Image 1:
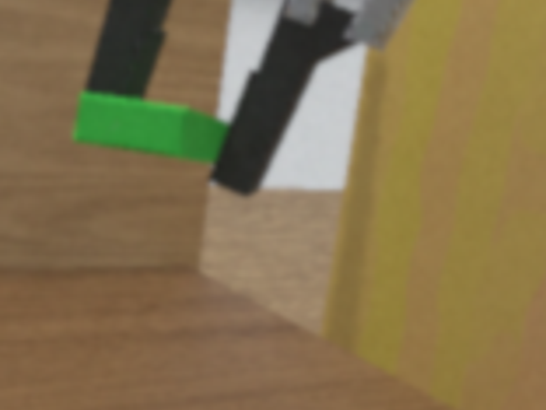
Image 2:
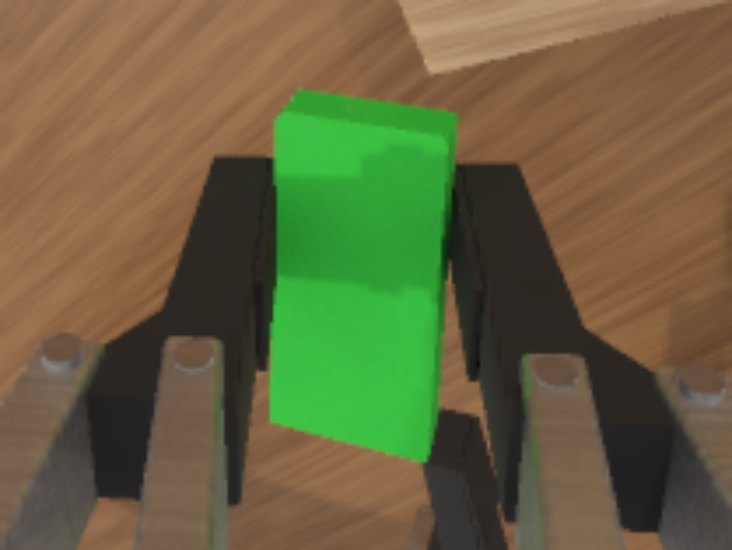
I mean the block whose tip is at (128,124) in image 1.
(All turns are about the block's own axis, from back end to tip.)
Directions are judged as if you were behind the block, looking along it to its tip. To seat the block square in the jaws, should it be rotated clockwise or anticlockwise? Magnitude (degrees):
Anticlockwise, 14°
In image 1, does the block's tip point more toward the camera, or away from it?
Toward
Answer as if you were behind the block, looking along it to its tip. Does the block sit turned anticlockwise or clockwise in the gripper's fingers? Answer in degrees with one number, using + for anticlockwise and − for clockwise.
-14
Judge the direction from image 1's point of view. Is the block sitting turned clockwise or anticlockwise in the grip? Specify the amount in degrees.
Anticlockwise, 14°
